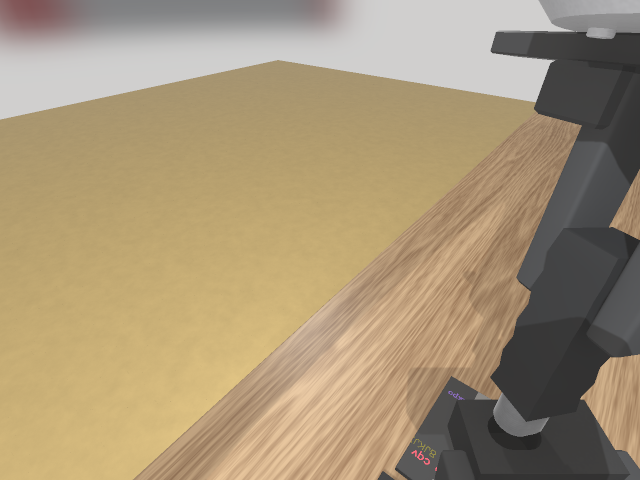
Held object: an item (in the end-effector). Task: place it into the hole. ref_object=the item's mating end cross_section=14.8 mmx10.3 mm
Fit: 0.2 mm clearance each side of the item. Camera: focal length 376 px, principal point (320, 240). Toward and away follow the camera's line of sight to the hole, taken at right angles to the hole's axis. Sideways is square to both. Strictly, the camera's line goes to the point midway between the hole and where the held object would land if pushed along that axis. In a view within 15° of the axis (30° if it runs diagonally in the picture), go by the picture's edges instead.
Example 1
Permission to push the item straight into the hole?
Not yet. Tilt the item's back end 10° to the near side, pivoting on its tip. Twist it 15° clockwise, as seen from its back end. Shift the item 1 mm right and 2 mm to the near side. Then slide it straight in.
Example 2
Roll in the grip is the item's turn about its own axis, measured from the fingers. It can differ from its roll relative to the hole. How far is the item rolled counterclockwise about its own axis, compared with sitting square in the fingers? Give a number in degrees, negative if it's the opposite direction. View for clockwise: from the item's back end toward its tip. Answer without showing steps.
0
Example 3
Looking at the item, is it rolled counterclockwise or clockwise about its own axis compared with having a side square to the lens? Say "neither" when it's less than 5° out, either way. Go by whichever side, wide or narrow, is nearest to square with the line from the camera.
Clockwise
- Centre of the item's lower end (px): (517, 419)
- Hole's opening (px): (514, 431)
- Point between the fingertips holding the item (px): (578, 313)
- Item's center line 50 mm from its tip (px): (594, 279)
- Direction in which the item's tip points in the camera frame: [-0.12, 0.88, 0.47]
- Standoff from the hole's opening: 3 mm
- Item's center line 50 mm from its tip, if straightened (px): (586, 297)
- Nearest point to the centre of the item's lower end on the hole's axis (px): (517, 425)
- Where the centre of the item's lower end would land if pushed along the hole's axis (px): (513, 425)
